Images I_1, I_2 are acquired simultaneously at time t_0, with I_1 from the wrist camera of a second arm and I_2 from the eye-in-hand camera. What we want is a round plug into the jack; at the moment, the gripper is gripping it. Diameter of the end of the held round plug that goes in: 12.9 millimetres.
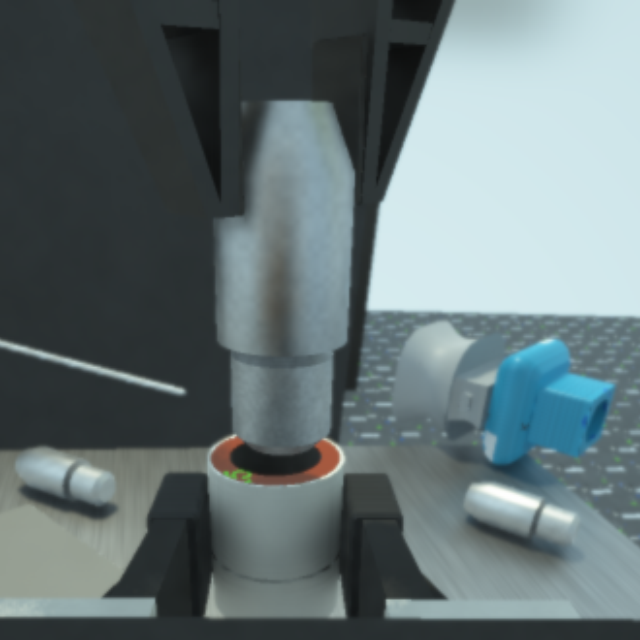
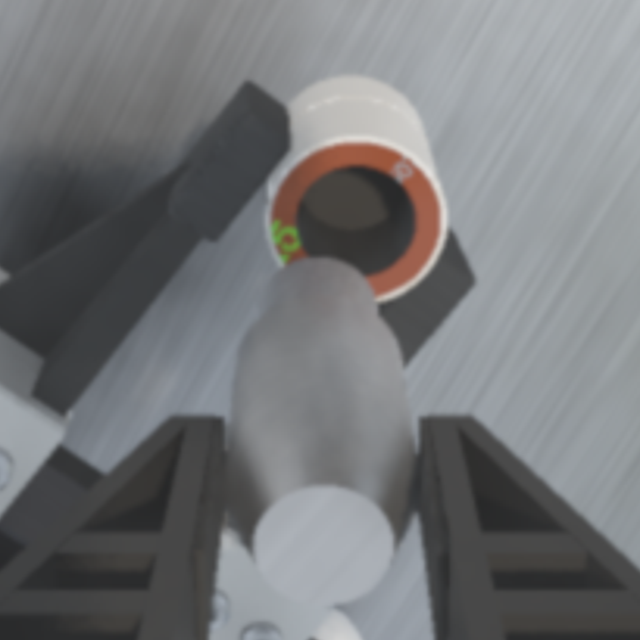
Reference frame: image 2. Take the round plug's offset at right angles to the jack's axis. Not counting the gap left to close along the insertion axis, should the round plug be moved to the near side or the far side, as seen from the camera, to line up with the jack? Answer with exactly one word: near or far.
near

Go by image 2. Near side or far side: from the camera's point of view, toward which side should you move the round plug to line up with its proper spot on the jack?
Near side

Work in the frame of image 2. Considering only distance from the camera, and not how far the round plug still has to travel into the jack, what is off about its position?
It is too far from the camera

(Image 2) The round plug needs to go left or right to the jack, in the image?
Right

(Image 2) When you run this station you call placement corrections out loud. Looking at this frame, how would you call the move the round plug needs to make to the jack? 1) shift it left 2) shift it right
2
